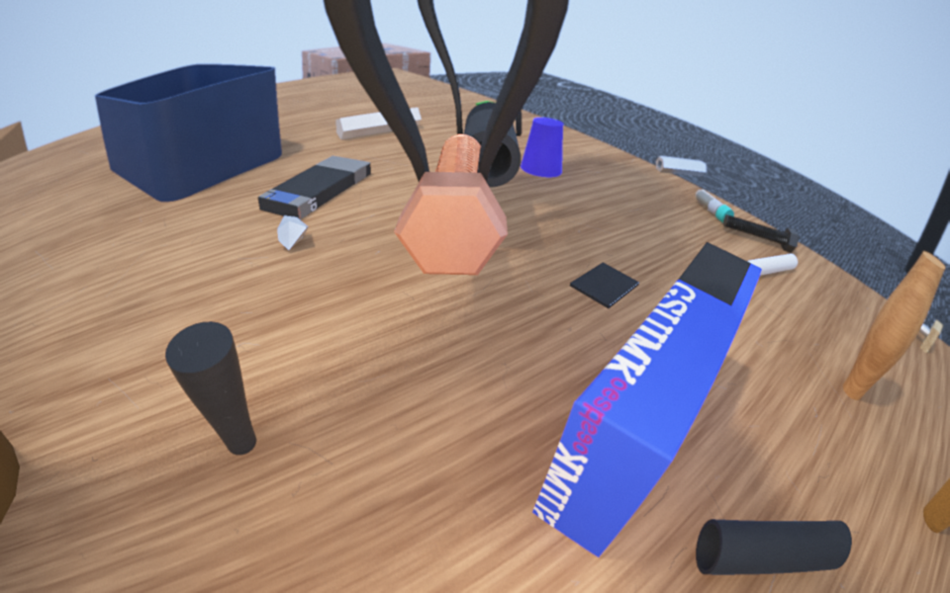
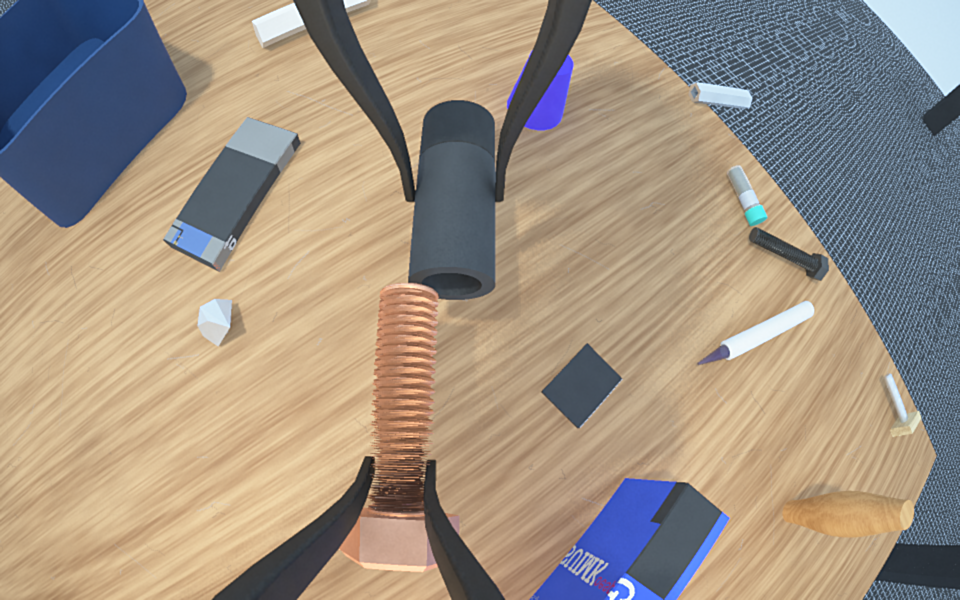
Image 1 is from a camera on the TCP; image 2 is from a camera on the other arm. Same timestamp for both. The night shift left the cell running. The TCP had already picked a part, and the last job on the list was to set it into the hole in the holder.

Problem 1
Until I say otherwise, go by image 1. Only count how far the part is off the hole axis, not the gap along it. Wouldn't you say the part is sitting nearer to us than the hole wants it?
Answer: Yes
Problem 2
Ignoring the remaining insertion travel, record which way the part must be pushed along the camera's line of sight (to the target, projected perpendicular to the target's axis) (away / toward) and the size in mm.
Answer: Away, 4 mm
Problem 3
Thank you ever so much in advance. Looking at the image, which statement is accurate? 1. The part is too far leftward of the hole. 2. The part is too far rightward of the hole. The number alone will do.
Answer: 1
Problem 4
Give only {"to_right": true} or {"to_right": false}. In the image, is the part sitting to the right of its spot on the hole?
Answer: {"to_right": false}
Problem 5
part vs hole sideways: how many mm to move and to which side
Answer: 14 mm, right
